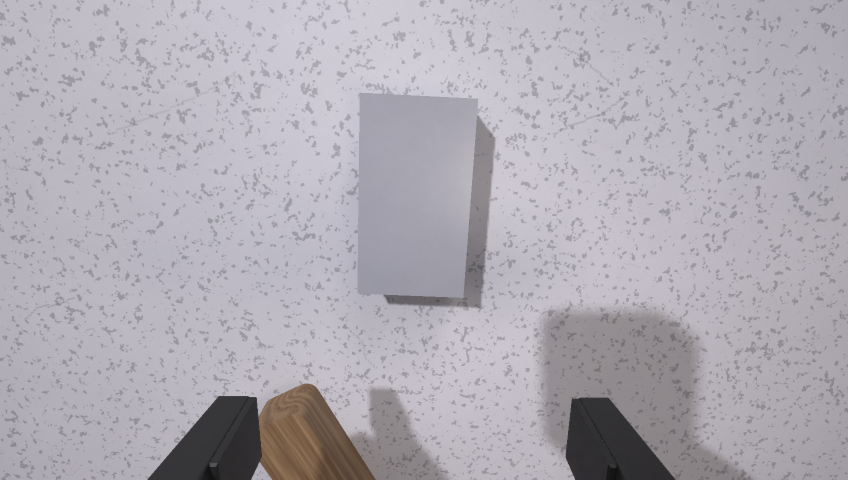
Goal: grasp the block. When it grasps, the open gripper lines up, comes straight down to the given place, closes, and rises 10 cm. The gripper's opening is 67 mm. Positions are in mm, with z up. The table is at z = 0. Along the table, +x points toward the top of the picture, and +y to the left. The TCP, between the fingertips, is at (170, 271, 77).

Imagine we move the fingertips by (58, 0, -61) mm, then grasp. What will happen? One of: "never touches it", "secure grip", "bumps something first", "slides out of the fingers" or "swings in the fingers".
secure grip

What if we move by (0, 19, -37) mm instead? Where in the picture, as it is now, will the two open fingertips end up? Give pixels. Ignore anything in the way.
(238, 345) and (465, 346)

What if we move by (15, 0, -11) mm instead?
(269, 341) and (558, 343)

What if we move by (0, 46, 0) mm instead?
(45, 428) and (357, 429)

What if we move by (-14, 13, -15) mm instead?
(234, 438) and (495, 439)

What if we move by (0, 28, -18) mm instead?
(172, 382) and (435, 383)
